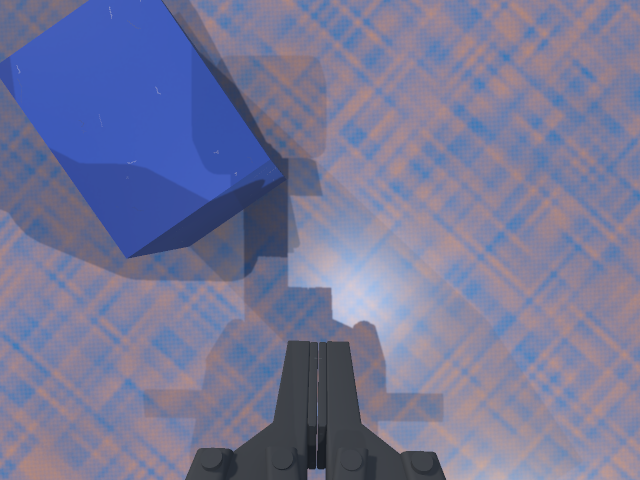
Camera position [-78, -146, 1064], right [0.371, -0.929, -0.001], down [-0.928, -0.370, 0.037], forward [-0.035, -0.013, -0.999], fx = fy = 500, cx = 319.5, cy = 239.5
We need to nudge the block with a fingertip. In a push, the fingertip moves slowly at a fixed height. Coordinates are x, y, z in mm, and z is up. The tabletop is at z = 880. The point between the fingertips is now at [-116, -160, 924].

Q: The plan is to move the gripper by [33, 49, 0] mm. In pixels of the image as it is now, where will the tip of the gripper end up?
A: [200, 193]

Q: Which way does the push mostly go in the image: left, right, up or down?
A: up

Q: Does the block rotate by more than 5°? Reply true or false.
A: false

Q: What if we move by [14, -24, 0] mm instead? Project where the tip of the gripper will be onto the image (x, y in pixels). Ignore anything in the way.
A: [416, 350]

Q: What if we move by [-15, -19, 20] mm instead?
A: [367, 471]
